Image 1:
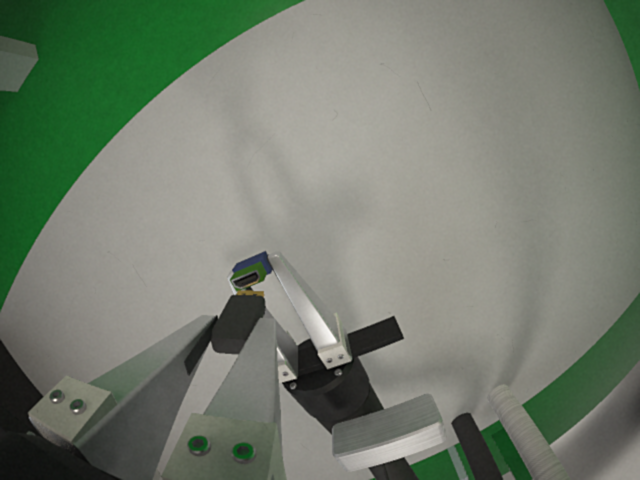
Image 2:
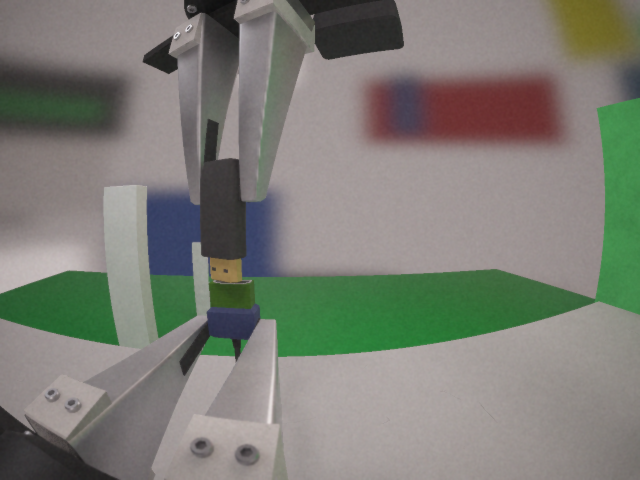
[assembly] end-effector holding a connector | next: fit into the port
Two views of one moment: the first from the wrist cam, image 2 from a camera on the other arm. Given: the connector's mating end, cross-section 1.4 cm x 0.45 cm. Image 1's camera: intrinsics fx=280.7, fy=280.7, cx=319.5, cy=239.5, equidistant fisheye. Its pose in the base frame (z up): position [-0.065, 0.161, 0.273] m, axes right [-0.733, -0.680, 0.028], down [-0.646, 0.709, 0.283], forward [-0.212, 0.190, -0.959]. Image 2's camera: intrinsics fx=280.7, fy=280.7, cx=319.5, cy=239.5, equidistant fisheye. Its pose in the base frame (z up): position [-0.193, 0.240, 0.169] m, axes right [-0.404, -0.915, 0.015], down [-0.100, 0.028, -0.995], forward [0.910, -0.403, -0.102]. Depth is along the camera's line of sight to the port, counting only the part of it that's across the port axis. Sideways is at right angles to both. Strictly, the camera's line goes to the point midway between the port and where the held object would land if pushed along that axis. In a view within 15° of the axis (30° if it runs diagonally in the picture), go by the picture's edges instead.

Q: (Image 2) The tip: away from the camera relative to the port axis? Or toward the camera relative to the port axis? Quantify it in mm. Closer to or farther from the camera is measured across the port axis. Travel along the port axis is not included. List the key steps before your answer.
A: Image 2: tip at [224, 279], port at [231, 281]
Image 1: tip at [251, 294], port at [246, 280]
Let g be the gap along the axis, d the offset away from image 2's camera, and s the offset to the right in image 2
s ≈ -2.8 mm
In image 2 it looks 0.8 mm out along the axis: 0.97 g + 0.24 d = 0.8
In image 1 it looks 5.7 mm across the axis (right is positive): -0.96 d + 0.28 s = 5.7
Solving: g = 2.5 mm, d = -6.8 mm
Final answer: toward, 6.8 mm
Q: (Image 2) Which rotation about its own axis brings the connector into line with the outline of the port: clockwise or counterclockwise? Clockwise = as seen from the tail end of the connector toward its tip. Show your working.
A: Across its tip, its midline runs from [211, 277] to [238, 282]
Matched to the port, that would run from [207, 279] to [241, 280]
So it's rolled about 24° clockwise
Final answer: counterclockwise
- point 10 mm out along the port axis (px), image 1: [241, 288]
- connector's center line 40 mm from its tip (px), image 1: [232, 339]
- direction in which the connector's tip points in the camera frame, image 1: [-0.02, -0.29, 0.96]
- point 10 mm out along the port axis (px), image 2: [230, 257]
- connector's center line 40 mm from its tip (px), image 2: [222, 173]
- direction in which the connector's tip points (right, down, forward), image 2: [-0.01, 0.99, 0.11]
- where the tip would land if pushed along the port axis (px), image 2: [224, 286]
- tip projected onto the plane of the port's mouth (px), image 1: [252, 292]
